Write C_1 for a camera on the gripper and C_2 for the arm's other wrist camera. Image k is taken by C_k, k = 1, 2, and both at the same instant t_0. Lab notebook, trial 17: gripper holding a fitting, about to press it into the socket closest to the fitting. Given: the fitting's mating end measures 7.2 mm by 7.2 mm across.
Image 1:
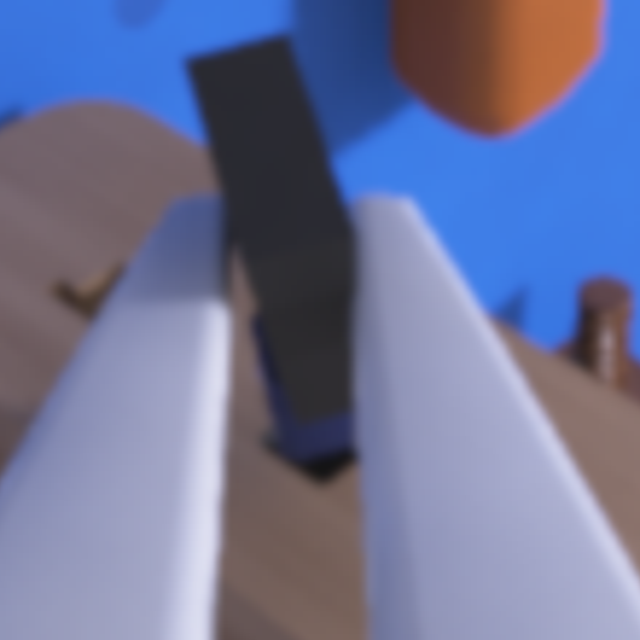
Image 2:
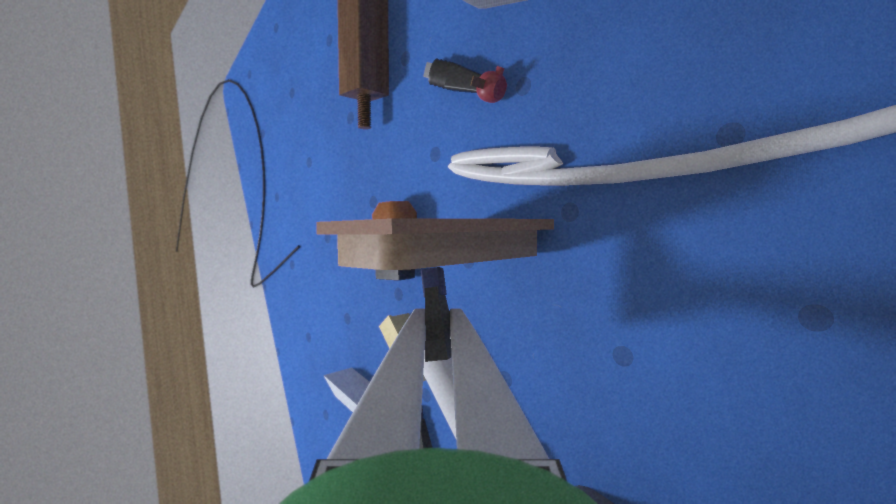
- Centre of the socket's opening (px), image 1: (321, 439)
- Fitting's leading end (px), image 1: (318, 416)
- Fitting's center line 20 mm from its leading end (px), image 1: (285, 247)
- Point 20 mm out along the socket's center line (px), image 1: (318, 237)
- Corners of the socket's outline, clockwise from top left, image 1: (251, 440), (320, 390), (390, 438), (322, 490)
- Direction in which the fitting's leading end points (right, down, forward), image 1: [0.13, 0.74, 0.66]
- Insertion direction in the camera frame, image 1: [0.02, 0.86, 0.52]
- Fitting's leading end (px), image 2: (432, 268)
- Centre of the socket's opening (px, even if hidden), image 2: (431, 261)
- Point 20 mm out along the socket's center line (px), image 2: (432, 317)
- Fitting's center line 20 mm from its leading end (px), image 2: (439, 324)
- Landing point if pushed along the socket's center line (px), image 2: (431, 261)
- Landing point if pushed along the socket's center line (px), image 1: (318, 439)
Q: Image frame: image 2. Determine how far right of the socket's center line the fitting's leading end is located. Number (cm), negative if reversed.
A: 0.02
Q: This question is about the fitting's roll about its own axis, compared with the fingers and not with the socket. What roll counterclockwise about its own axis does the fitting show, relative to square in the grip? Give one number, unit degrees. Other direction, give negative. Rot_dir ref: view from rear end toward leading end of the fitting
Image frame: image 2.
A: 13
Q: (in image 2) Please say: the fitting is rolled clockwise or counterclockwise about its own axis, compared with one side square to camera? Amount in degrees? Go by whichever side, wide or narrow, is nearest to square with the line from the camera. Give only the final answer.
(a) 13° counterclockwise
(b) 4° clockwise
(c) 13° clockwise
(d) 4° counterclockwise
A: a
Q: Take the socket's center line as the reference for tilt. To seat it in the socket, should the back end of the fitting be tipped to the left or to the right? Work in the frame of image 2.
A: left
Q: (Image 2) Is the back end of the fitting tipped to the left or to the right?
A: right
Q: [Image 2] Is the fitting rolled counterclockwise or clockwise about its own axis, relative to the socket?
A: Clockwise
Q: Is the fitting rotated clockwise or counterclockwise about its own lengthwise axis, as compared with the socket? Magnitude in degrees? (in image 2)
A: 33° clockwise
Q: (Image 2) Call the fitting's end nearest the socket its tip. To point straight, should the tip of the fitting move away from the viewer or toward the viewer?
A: toward
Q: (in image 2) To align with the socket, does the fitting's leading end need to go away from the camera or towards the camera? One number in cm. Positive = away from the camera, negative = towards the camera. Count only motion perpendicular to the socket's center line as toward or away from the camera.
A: 0.01
